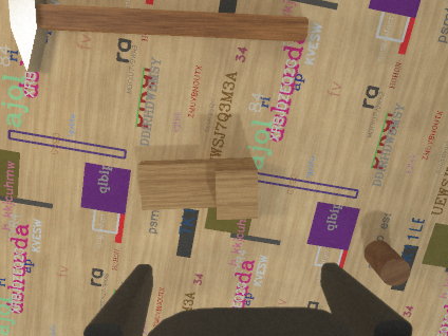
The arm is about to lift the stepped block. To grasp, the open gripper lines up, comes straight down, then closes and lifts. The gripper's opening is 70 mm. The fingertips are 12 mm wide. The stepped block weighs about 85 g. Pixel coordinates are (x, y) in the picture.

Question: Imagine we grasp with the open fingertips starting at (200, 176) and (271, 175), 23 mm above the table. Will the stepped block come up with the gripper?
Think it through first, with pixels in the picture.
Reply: Way in: clear.
The fingers overlap it by 23 mm from their tips.
Width at the pads: 38 mm
Once gripped, the pads press on it head-on.
Weight: about 85 g
Center of mass: (211, 185), 27 mm horizontally from the middle of where it's gripped
The pads can hold that.
Answer: Yes
